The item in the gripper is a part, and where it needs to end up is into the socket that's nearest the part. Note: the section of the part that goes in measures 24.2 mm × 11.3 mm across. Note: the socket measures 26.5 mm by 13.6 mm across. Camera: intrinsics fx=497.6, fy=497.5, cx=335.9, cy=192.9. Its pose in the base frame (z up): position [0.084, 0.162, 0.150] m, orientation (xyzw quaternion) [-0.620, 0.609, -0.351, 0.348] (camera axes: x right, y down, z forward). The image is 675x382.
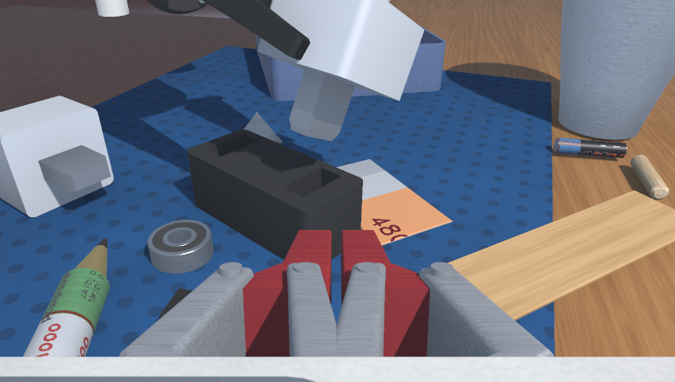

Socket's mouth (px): (312, 181)
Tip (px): (312, 135)
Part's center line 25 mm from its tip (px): (329, 81)
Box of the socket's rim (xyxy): [282, 167, 341, 197]
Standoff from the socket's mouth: 23.5 mm
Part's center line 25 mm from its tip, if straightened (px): (311, 81)
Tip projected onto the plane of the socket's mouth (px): (312, 181)
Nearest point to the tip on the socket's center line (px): (312, 136)

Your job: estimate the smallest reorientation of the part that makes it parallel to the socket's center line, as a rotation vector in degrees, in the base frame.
[-18, -20, 0]

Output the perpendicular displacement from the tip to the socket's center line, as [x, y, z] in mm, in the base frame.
[-0.2, 0.0, 0.0]

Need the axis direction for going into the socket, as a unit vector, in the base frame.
[0.00, 0.00, -1.00]

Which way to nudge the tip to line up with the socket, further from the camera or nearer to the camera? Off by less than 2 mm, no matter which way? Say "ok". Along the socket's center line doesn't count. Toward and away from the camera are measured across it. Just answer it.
ok

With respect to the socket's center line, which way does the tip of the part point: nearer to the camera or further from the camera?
Nearer

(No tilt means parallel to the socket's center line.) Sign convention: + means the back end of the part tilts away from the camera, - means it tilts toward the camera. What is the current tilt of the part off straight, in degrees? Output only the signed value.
+19

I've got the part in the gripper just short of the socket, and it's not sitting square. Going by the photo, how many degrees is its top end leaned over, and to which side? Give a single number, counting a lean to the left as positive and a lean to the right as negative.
-19°
